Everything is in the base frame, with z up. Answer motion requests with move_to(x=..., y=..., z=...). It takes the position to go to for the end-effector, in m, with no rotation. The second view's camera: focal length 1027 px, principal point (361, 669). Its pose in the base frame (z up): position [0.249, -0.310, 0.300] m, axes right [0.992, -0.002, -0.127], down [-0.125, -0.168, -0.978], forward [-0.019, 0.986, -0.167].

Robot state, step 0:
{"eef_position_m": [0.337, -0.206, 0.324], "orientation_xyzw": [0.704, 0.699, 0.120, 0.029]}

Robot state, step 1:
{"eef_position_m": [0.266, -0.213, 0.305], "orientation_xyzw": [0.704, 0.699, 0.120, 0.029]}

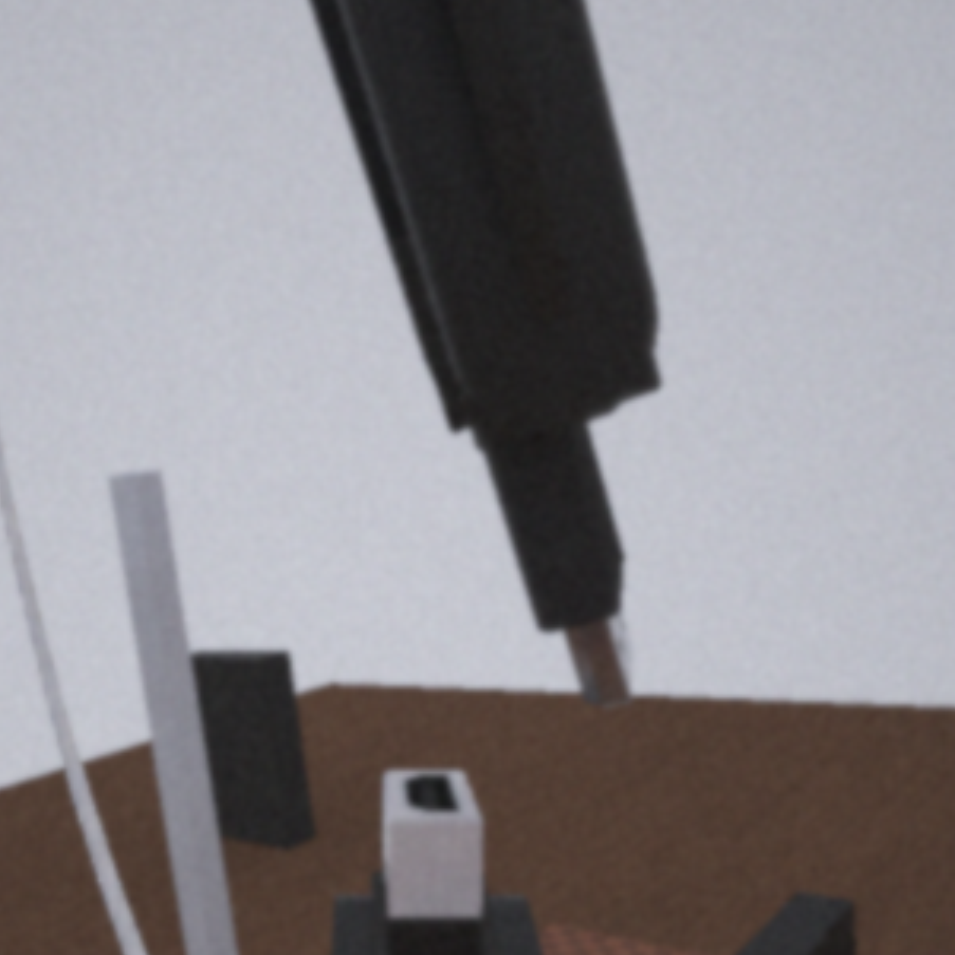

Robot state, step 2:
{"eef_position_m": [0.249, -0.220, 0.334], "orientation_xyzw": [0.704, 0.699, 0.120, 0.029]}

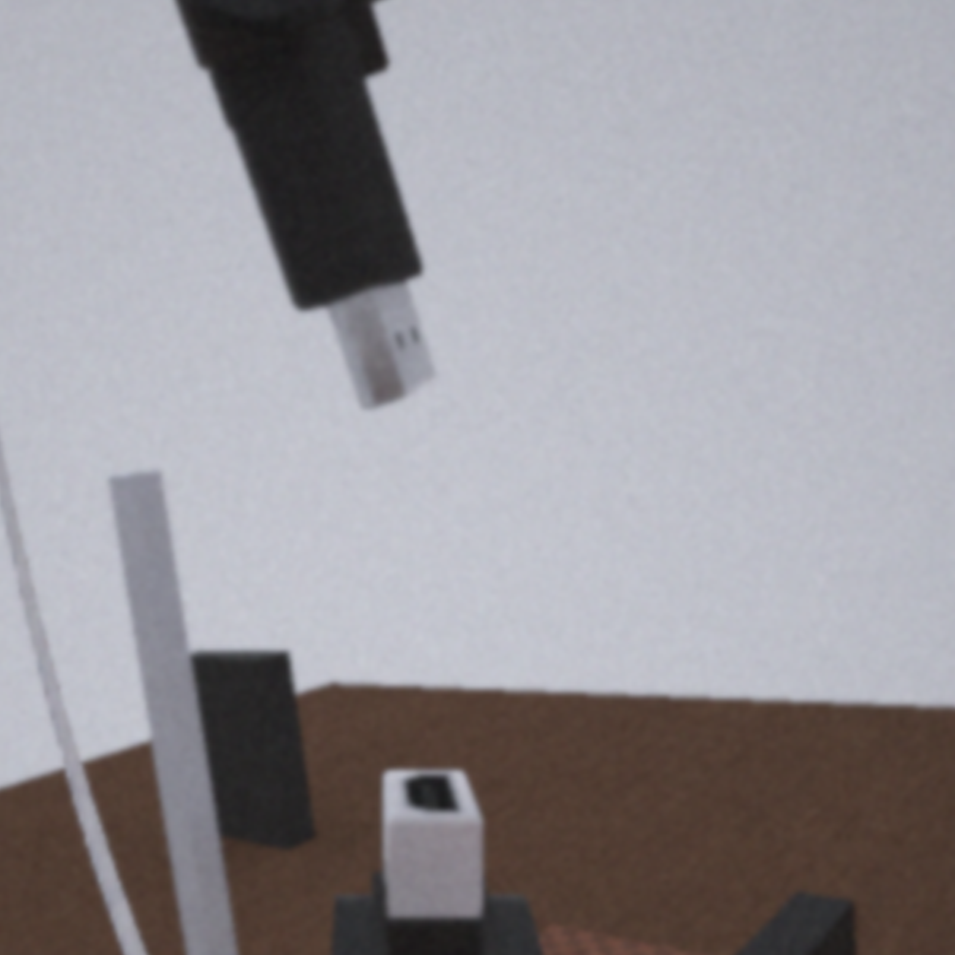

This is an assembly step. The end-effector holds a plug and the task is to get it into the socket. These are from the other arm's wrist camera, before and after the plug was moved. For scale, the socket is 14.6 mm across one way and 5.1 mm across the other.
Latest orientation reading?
[0.704, 0.699, 0.120, 0.029]
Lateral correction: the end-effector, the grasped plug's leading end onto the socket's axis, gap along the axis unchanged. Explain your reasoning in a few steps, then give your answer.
Now at [0.249, -0.220, 0.334]
Move by [0.004, 0.012, -0.001]
x: 0.249 + 0.004 = 0.253
y: -0.220 + 0.012 = -0.208
z: 0.334 - 0.001 = 0.333
Answer: move_to(x=0.253, y=-0.208, z=0.333)
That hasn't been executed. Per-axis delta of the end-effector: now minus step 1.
[-0.017, -0.007, 0.029]
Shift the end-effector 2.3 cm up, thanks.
move_to(x=0.249, y=-0.220, z=0.357)
